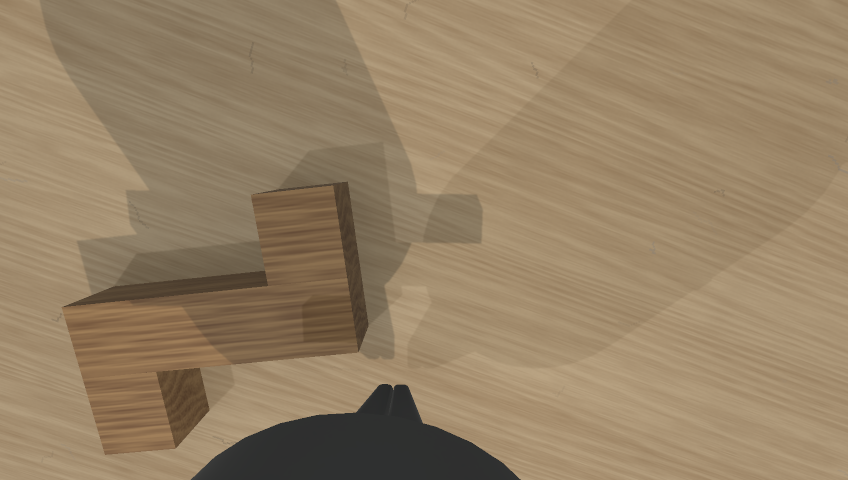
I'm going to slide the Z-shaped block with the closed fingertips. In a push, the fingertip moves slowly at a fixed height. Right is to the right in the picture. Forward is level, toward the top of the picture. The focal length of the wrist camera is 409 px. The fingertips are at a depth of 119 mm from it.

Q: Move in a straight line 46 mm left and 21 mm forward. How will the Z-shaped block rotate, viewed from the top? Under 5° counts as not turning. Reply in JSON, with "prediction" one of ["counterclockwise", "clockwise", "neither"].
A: {"prediction": "counterclockwise"}
